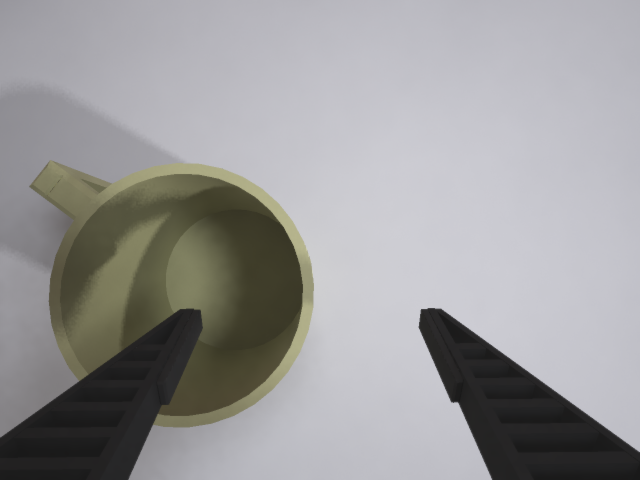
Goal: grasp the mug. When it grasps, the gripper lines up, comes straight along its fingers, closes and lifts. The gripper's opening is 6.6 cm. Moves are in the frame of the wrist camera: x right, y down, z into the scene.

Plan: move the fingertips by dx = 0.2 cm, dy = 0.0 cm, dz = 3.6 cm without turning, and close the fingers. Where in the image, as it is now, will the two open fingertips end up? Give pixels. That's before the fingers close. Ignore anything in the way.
(235, 299) and (401, 299)

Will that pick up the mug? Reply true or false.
true

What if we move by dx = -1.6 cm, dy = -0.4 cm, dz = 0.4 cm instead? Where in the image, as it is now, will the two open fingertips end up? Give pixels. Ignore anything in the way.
(154, 301) and (366, 301)

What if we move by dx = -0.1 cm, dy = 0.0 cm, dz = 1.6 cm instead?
(213, 309) and (405, 308)

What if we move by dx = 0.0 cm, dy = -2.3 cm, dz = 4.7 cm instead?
(235, 241) and (391, 241)

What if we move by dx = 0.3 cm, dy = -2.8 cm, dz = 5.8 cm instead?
(247, 230) and (392, 230)
